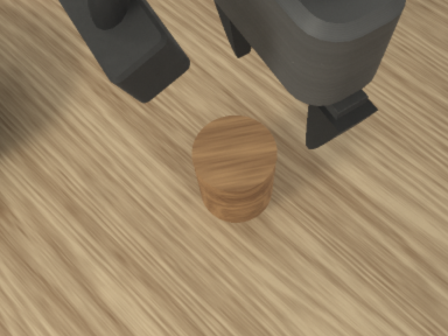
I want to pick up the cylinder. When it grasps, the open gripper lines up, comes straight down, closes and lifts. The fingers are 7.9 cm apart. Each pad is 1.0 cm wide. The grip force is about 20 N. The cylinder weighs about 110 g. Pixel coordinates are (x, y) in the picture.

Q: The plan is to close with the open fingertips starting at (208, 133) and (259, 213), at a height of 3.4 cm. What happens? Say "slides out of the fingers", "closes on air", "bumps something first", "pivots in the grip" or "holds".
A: holds
